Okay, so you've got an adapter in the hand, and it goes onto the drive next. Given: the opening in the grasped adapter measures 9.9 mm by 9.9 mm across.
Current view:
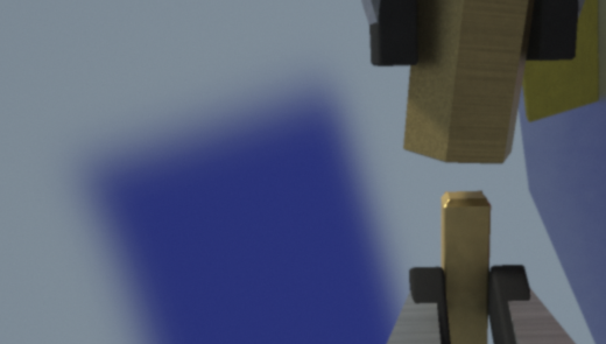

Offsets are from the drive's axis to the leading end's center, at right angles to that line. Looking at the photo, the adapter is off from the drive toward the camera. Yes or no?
Yes

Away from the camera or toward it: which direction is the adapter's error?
Toward the camera.

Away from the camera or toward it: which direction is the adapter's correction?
Away from the camera.

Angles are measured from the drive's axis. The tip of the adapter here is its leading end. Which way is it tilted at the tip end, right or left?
left

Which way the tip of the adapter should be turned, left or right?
It should be turned to the right.

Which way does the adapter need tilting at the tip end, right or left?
Right

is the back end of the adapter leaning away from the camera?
no

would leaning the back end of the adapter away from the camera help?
yes

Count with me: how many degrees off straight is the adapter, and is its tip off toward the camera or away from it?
3 degrees, away from the camera.

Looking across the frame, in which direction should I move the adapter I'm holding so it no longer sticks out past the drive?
To the right.

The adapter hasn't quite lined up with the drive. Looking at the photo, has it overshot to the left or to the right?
It has overshot to the left.
